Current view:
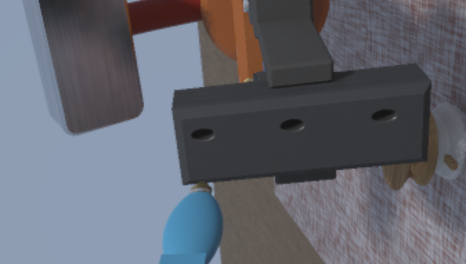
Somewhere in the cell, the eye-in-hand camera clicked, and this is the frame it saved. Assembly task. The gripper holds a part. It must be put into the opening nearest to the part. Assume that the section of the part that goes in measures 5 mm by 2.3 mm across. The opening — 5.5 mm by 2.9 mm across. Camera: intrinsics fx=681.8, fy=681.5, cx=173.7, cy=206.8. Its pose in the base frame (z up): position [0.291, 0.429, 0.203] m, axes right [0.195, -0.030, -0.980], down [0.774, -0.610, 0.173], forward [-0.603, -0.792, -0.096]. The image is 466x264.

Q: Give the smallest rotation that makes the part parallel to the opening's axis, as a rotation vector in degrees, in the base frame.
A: [-2, 4, 1]
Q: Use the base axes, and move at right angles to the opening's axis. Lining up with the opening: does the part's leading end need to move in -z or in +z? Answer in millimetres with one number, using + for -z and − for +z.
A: 0
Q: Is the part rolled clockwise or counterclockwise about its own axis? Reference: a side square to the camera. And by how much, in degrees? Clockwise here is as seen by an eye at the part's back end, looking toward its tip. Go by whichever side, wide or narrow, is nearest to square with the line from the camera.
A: Counterclockwise, 15 degrees
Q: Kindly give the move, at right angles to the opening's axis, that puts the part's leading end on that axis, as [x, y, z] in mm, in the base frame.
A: [-1.9, 4.5, -0.4]
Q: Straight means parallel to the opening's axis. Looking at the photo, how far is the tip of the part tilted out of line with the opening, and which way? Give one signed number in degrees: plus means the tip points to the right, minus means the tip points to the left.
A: 5°
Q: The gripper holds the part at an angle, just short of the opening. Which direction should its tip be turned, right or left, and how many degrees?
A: Left, 5 degrees
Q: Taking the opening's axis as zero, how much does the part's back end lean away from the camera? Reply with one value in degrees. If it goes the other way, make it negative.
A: 1
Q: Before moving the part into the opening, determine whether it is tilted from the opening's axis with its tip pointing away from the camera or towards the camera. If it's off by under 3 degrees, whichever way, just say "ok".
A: ok
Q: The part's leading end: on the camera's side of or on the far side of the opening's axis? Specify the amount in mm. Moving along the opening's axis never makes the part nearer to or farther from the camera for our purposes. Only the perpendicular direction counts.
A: Far side, 5 mm
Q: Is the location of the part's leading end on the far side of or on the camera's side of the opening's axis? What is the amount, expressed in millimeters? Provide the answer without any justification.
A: Far side, 5 mm
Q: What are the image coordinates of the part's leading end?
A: [202, 183]
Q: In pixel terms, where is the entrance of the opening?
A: [202, 134]
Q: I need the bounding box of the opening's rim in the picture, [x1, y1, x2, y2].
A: [191, 129, 214, 140]
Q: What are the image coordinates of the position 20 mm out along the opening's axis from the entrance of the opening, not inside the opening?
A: [202, 170]
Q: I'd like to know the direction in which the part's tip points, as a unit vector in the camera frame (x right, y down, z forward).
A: [0.13, -0.50, 0.86]
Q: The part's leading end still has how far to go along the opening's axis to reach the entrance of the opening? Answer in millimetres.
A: 16 mm
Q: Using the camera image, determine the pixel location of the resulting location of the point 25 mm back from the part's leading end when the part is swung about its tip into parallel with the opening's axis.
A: [201, 241]
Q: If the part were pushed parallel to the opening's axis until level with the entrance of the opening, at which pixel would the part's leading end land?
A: [203, 153]
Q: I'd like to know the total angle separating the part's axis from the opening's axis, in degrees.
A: 5 degrees
